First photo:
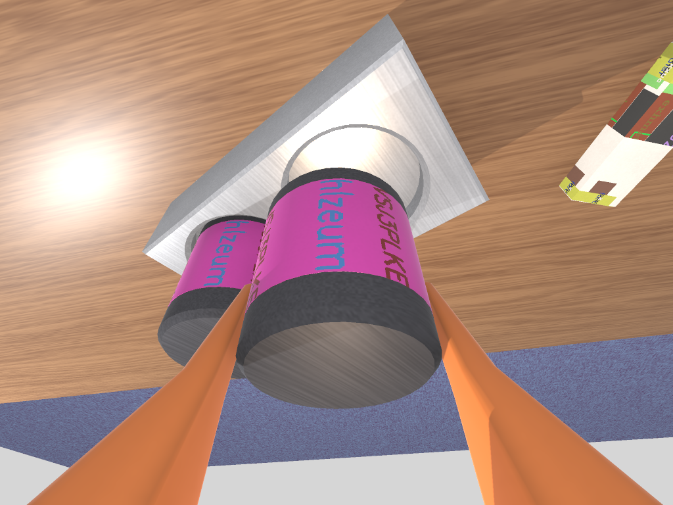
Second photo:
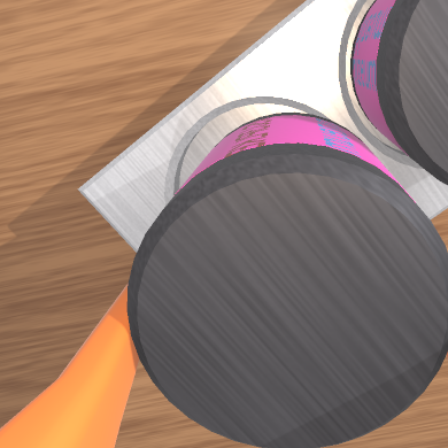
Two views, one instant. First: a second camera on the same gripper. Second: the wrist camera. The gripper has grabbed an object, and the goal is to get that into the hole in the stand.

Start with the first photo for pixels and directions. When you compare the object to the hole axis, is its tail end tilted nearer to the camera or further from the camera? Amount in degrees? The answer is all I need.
0 deg
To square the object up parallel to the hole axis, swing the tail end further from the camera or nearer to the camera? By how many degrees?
0 deg
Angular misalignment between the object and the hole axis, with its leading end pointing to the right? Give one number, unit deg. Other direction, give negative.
0
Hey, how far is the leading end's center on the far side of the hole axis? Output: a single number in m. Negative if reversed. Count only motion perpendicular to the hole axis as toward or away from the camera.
0.0013
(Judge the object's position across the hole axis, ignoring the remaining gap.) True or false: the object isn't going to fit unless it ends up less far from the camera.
True
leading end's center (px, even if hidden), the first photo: (337,225)
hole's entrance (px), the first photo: (355,196)
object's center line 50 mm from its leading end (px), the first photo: (338,366)
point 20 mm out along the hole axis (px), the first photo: (358,233)
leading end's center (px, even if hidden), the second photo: (291,209)
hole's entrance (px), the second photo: (265,199)
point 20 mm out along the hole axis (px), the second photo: (261,224)
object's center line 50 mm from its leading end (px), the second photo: (292,317)
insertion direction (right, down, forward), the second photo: [0.00, -0.29, 0.96]
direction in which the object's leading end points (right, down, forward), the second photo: [0.00, -0.29, 0.96]
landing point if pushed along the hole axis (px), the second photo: (290,193)
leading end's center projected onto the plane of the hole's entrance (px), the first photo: (337,200)
